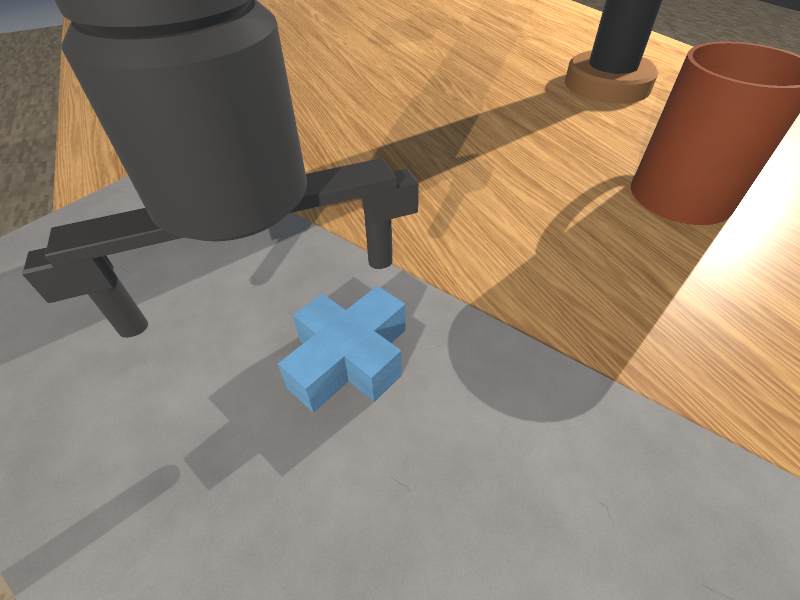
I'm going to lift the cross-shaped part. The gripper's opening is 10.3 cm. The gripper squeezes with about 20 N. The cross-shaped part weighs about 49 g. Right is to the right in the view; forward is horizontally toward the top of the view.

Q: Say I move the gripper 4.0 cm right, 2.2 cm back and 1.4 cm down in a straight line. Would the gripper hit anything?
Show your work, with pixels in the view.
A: Path of the gripper's tip: (265, 292) to (349, 346)
Height above the table: 5.3 cm to 3.9 cm
Nothing is in the way.
Answer: No.
